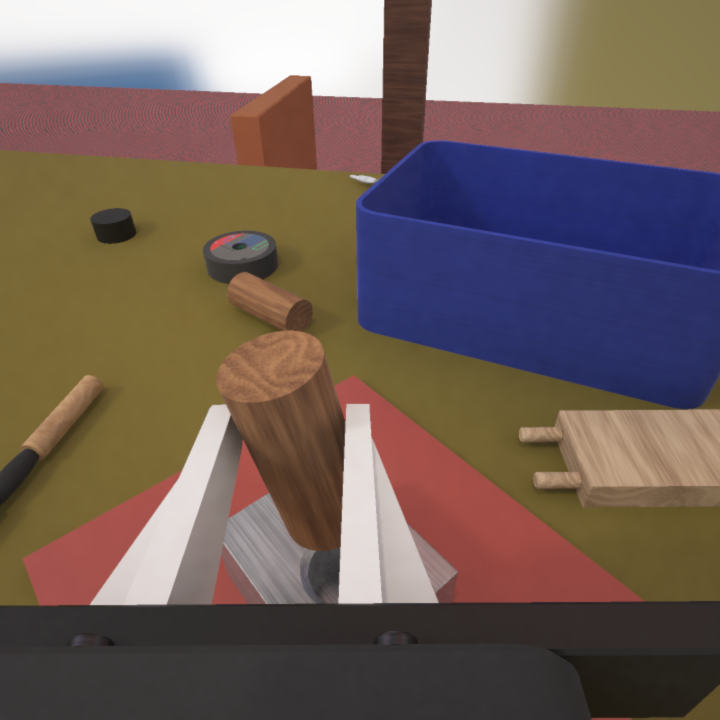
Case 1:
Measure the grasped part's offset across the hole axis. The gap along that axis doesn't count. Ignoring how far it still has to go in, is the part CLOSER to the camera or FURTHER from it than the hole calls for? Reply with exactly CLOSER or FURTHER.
CLOSER
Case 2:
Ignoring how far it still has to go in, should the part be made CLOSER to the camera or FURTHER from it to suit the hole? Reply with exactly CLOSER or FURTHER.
FURTHER
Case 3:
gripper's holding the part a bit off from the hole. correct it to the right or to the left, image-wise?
to the right
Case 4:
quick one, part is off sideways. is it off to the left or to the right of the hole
to the left
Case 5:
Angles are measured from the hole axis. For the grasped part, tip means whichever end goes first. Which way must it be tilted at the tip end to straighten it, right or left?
left
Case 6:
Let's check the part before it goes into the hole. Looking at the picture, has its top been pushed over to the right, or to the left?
Left
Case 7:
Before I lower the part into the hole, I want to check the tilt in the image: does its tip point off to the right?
Yes
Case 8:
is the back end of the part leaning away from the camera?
yes
